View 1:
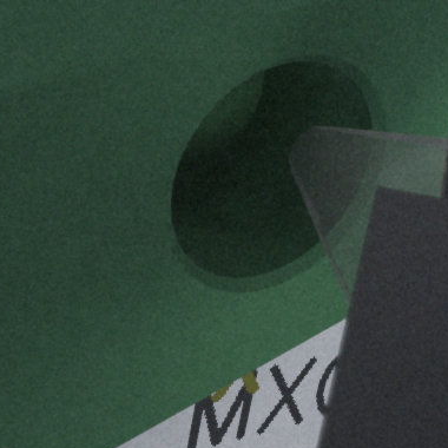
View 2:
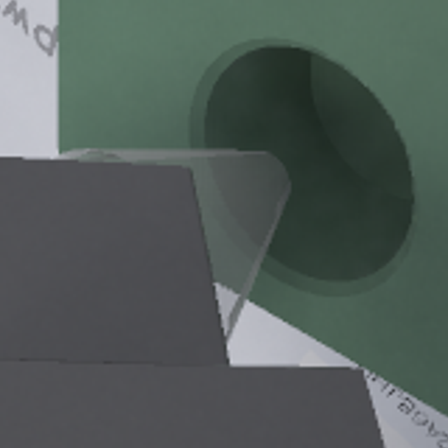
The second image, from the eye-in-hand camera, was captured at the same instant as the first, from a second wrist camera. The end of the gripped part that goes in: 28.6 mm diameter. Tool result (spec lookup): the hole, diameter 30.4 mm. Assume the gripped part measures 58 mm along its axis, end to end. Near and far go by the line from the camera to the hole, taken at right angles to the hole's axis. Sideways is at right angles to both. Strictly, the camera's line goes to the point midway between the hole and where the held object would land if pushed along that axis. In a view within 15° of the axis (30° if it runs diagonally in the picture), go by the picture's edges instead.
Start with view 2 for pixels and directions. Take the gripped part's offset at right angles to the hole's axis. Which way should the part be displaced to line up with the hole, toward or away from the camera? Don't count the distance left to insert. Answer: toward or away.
toward
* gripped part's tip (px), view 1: (312, 151)
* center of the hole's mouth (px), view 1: (286, 180)
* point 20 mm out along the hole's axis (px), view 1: (392, 261)
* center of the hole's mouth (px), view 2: (296, 172)
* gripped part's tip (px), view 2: (266, 178)
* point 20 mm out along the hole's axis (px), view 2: (189, 245)
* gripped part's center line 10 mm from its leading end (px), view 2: (215, 212)
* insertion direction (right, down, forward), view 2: [0.71, -0.42, 0.57]
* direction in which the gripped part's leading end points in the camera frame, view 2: [0.71, -0.42, 0.57]
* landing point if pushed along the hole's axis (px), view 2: (267, 177)
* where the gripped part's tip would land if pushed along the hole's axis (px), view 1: (311, 151)
